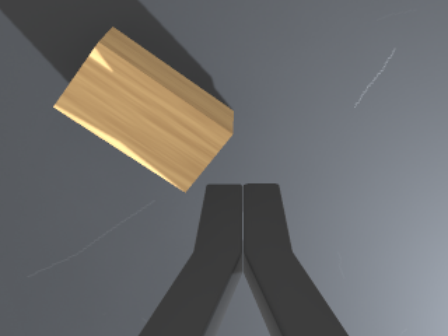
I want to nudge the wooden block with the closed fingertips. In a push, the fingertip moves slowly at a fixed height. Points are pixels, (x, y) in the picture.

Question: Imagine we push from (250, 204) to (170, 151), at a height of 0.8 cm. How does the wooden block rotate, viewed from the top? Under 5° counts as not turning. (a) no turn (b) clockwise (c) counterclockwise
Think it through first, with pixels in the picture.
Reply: In the picture, it goes mostly left.
The center of mass is at (148, 109).
The push's line passes below the center of mass.
Pushing left, below the center of mass, turns it clockwise.
Answer: b
